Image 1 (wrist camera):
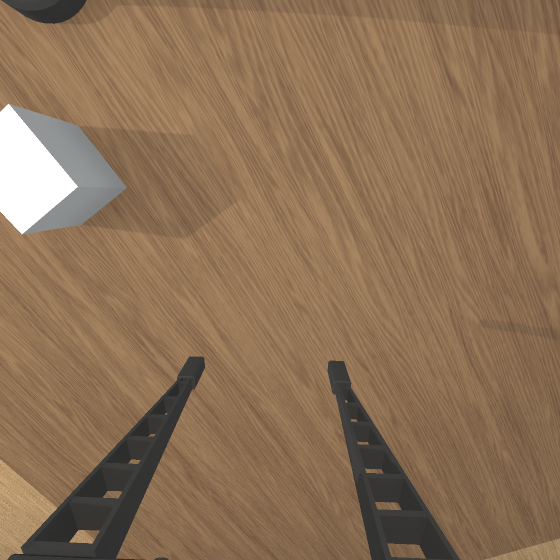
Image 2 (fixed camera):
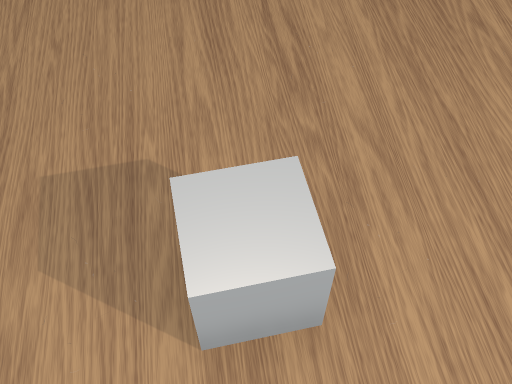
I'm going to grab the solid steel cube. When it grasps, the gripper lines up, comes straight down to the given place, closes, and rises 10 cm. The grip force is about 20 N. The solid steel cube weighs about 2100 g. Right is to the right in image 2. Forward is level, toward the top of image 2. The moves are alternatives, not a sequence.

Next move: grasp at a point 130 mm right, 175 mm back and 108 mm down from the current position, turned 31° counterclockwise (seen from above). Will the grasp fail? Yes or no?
Yes

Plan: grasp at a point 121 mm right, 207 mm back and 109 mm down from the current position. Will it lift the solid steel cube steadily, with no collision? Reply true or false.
false
